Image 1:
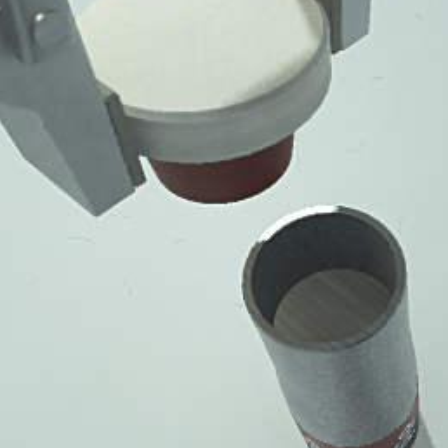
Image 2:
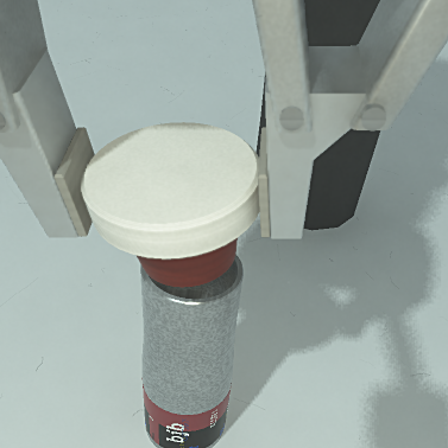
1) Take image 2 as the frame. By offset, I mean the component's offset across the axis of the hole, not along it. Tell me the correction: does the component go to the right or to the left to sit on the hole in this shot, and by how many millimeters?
To the right, 1 millimeter

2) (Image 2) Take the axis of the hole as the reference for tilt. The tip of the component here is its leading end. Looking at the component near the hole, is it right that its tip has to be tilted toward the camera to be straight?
Yes

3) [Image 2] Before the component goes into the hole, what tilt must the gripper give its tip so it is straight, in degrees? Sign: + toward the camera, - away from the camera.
+3°

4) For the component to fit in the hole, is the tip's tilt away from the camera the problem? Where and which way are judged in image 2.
Yes

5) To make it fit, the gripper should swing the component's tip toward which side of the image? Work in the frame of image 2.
Left

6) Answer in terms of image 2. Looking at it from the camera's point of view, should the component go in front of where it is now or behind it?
behind

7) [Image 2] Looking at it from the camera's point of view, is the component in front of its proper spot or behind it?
front

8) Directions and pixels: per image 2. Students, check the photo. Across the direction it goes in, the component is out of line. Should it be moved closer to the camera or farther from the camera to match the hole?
Farther
